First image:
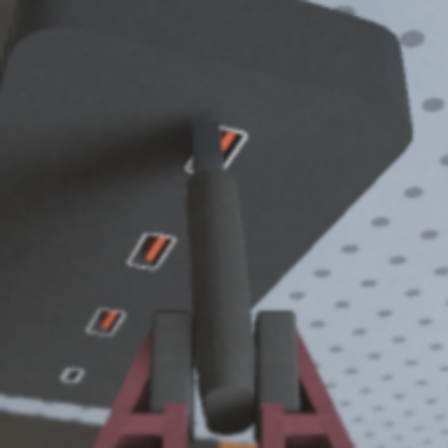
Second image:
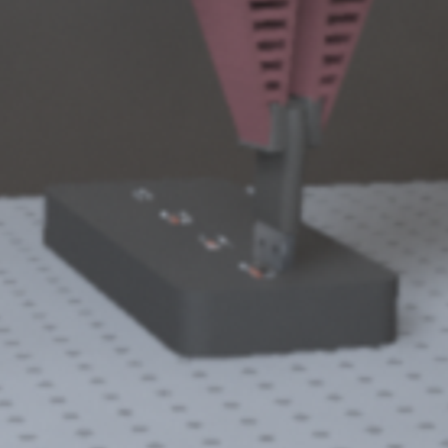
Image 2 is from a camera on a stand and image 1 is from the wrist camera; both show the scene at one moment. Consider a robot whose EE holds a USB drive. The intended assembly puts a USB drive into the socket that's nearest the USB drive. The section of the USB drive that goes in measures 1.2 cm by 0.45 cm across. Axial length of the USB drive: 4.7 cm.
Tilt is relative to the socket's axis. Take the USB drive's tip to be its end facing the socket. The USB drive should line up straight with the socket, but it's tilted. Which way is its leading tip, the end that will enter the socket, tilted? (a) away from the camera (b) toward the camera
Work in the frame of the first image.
a
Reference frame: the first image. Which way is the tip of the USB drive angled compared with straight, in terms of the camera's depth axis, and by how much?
Away from the camera, 9°
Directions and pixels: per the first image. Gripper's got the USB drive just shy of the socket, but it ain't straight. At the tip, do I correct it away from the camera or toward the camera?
Toward
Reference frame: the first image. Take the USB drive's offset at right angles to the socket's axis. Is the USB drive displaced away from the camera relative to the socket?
No
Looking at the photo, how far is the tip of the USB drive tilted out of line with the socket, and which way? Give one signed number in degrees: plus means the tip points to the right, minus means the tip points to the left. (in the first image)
-4°
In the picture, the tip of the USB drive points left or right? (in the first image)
left
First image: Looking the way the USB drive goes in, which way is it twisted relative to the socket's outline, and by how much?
Counterclockwise, 21°
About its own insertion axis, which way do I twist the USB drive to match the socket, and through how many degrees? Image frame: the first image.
Clockwise, through 21 degrees.
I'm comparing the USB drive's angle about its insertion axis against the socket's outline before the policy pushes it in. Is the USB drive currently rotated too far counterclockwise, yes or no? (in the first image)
Yes.
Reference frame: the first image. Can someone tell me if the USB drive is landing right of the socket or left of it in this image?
It's landing left of it.
